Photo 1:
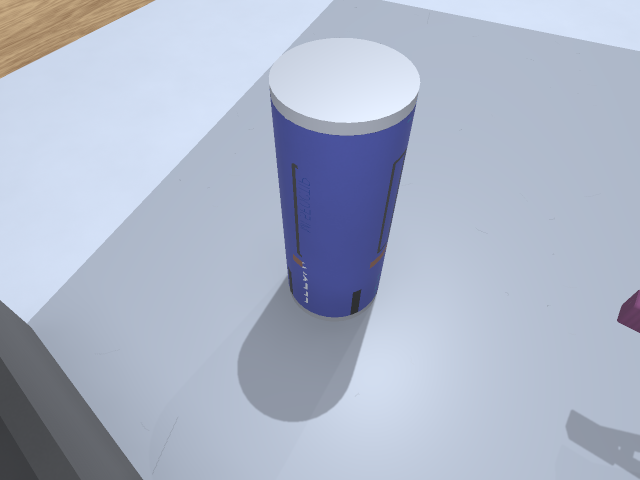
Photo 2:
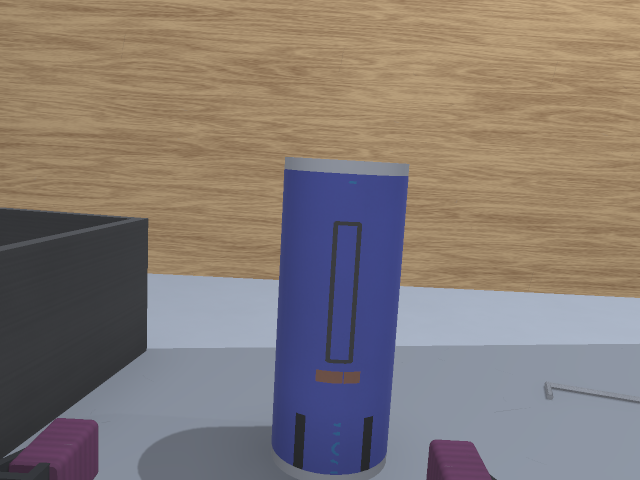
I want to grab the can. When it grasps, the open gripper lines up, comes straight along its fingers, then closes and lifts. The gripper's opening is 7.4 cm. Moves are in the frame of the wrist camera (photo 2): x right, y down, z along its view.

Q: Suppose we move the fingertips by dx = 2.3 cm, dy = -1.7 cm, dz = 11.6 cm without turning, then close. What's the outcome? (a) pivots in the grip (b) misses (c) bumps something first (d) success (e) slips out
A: d
